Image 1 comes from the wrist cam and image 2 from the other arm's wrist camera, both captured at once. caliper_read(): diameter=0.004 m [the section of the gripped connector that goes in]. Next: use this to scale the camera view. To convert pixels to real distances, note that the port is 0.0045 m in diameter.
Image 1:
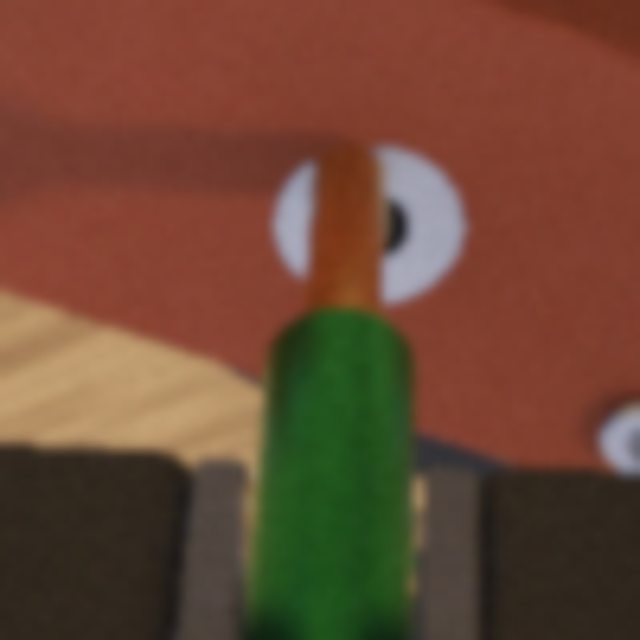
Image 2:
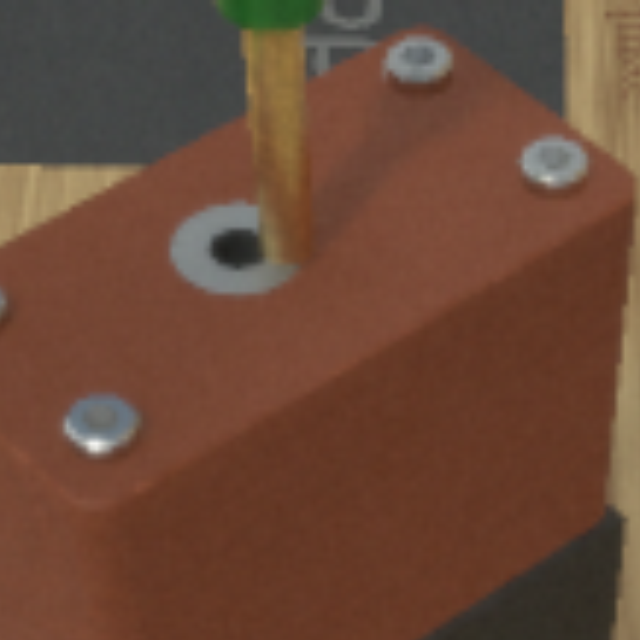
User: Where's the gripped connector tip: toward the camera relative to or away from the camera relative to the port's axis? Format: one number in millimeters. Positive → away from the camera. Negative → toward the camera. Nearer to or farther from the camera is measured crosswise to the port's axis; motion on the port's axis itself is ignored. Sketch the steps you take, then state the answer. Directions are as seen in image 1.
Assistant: Image 1: leading end at [349, 169], port at [369, 226]
Image 2: leading end at [287, 254], port at [238, 249]
Let g be the gap along the axis, d the offset away from image 1's camera, and s the offset to the right in image 1
s ≈ -1.2 mm
In image 1 it looks -2.9 mm out along the axis: 0.54 g + 0.84 d + 0.01 s = -2.9
In image 2 it looks -0.5 mm out along the axis: 0.81 g + 0.33 d - 0.48 s = -0.5
Solving: g = 0.1 mm, d = -3.5 mm
=> -3.5
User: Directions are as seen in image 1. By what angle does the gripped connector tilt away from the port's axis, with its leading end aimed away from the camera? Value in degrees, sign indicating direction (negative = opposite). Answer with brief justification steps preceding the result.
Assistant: If it were straight, the gripped connector would be seen about 32° from end-on
It's seen about 32° from end-on
Its tail end leans 32 - 32 = 0°
=> 0
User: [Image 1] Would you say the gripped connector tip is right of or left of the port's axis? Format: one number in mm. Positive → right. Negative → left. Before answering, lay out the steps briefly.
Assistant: Leading end at [349, 169], port at [369, 226]
Gap along the axis ≈ 0.2 mm
Pushed straight in, it lands at [349, 168]
Its miss has a component of 21.7 px left
Scale that way ≈ 18.75 px/mm
Offset = 21.7 / 18.75 = 1.2 mm
=> -1.2
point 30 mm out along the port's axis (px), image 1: [356, 585]
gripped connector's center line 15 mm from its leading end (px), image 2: [274, 45]
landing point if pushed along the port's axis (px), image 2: [288, 256]
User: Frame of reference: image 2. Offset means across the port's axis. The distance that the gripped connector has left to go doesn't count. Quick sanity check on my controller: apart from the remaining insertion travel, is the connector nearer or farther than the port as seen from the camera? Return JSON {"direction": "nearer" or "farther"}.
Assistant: {"direction": "nearer"}
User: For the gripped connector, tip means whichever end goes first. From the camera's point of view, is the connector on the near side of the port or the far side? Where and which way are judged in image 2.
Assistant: The near side.
